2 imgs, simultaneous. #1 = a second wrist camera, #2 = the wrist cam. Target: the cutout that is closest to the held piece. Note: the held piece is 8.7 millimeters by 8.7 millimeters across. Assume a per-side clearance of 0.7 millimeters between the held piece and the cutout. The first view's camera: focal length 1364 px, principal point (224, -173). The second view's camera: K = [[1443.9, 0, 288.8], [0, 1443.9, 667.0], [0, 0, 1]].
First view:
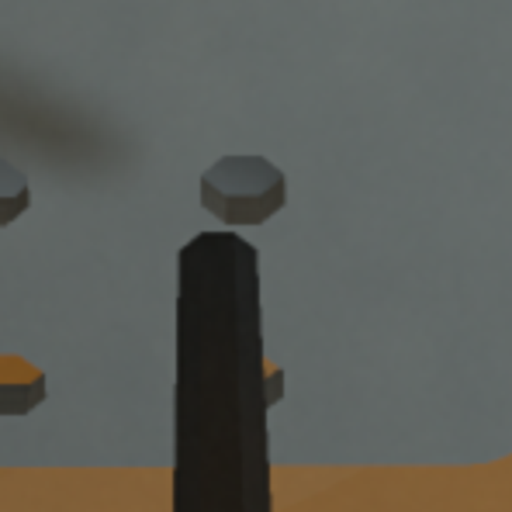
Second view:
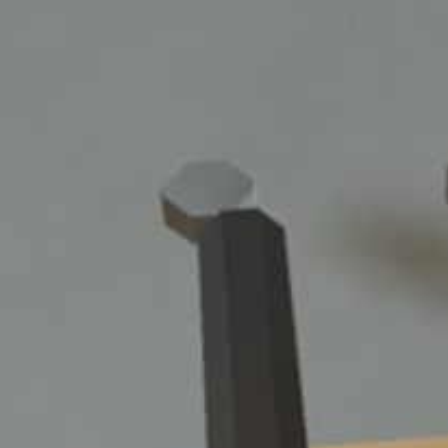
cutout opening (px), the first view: (243, 190)
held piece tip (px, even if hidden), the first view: (217, 259)
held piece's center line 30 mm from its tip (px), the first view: (221, 490)
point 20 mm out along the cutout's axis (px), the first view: (244, 314)
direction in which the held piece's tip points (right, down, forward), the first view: [-0.02, -0.41, 0.91]
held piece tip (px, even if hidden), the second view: (241, 243)
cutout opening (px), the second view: (209, 203)
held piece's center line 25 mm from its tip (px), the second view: (254, 409)
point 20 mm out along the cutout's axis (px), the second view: (220, 325)
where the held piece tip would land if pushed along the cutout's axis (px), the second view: (235, 186)
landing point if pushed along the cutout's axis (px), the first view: (218, 202)
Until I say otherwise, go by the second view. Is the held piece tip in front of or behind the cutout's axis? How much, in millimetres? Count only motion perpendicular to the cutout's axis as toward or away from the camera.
in front, 2 mm
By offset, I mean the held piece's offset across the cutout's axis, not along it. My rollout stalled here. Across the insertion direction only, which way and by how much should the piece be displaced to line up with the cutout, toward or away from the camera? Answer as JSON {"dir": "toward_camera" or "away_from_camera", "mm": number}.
{"dir": "away_from_camera", "mm": 2}
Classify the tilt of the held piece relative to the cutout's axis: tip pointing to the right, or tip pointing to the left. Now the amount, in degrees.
right, 1°
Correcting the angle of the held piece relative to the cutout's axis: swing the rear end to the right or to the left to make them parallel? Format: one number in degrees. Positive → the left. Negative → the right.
-1
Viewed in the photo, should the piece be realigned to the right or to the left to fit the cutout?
Left
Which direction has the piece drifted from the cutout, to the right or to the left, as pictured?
It has drifted to the right.
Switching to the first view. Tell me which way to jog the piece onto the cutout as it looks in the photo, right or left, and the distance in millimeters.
Right, 3 millimeters
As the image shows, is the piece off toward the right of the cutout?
No
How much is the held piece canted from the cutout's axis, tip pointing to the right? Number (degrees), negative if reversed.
-1
